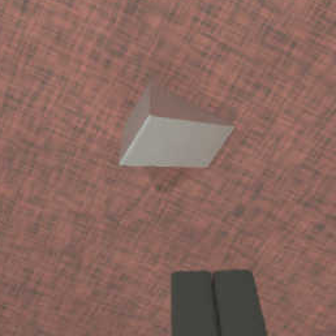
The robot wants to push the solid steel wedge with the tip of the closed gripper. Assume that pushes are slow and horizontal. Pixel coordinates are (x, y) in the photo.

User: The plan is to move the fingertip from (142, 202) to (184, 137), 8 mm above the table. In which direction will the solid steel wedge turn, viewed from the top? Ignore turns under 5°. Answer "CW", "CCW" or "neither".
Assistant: CCW
